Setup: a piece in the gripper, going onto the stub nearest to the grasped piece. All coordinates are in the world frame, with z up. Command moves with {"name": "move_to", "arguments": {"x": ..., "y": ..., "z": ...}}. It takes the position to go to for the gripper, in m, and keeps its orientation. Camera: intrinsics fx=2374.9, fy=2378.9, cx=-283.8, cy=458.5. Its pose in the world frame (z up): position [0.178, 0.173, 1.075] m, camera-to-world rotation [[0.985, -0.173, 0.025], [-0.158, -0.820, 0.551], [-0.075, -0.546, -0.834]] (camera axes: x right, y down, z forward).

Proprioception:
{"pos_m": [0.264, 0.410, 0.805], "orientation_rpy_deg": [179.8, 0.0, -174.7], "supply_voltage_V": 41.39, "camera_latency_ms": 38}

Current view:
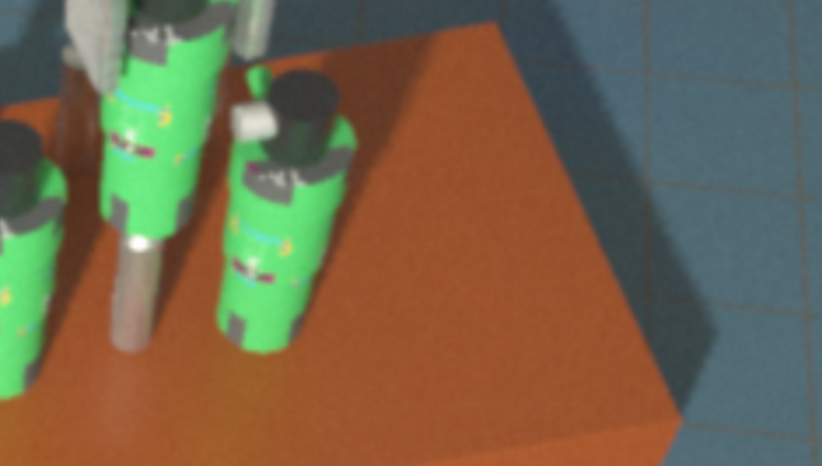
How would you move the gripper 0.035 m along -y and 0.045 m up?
{"name": "move_to", "arguments": {"x": 0.264, "y": 0.375, "z": 0.850}}
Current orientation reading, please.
[179.8, 0.0, -174.7]
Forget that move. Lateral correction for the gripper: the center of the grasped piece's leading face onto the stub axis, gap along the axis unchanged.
{"name": "move_to", "arguments": {"x": 0.264, "y": 0.410, "z": 0.805}}
